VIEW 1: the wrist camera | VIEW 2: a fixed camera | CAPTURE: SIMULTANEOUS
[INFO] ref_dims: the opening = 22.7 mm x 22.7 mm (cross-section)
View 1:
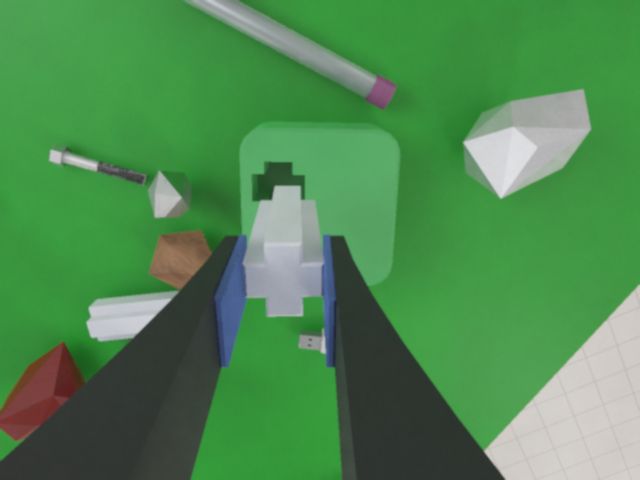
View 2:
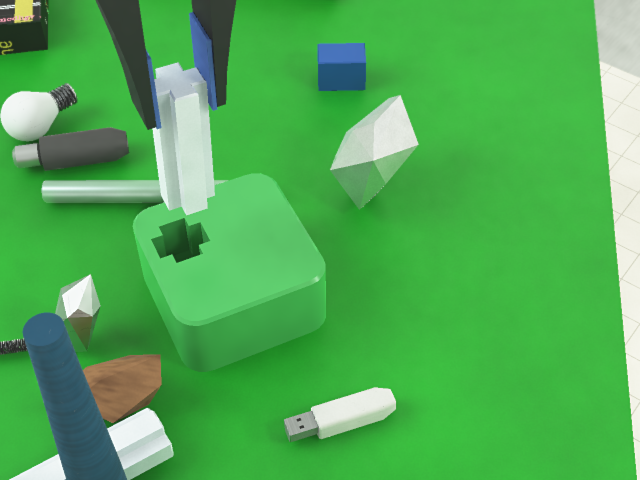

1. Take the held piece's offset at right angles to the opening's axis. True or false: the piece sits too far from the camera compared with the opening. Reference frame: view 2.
False
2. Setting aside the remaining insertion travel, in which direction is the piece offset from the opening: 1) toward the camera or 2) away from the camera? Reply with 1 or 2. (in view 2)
1
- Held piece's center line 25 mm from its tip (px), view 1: (286, 233)
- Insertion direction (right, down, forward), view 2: [0.01, 0.65, 0.76]
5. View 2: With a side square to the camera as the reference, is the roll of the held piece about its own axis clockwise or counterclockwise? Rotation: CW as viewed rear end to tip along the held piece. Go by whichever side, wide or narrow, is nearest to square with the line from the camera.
Counterclockwise
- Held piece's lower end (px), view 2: (188, 196)
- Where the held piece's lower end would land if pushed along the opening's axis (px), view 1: (291, 194)
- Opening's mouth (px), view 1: (278, 188)
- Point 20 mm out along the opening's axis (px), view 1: (274, 199)
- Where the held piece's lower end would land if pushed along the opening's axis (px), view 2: (194, 240)
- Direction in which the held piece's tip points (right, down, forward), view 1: [-0.03, -0.32, 0.95]
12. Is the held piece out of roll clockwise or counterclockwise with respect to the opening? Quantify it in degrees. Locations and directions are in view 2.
1° counterclockwise
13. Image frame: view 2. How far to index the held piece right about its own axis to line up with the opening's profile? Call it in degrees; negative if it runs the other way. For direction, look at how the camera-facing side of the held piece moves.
-1
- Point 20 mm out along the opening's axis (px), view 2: (175, 208)
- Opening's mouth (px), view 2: (180, 240)
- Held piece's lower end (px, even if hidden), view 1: (288, 211)
